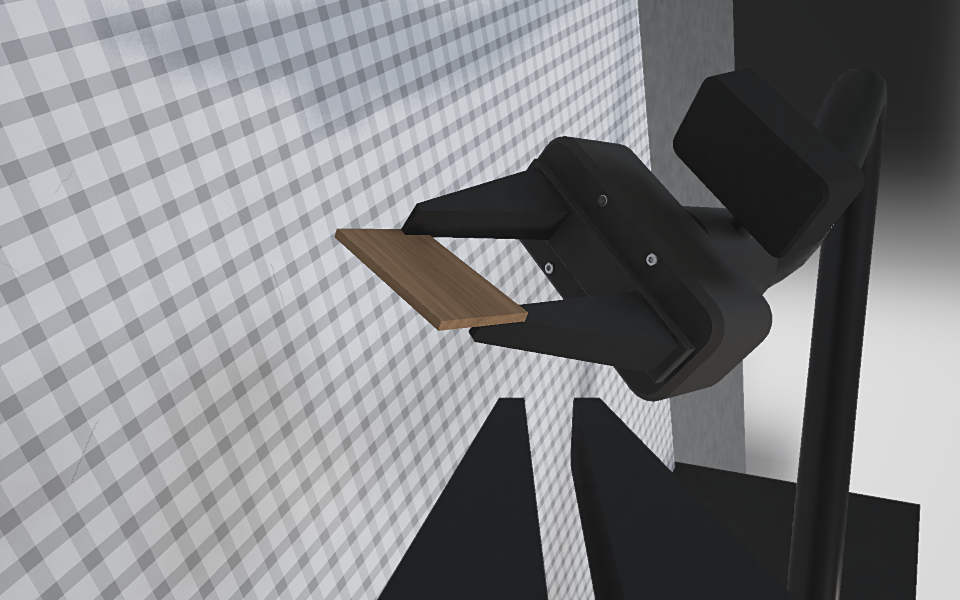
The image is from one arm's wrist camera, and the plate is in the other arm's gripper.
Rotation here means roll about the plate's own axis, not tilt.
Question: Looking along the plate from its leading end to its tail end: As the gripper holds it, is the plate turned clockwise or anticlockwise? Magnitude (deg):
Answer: 17° anticlockwise

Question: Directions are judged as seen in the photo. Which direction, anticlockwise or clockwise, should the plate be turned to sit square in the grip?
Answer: clockwise
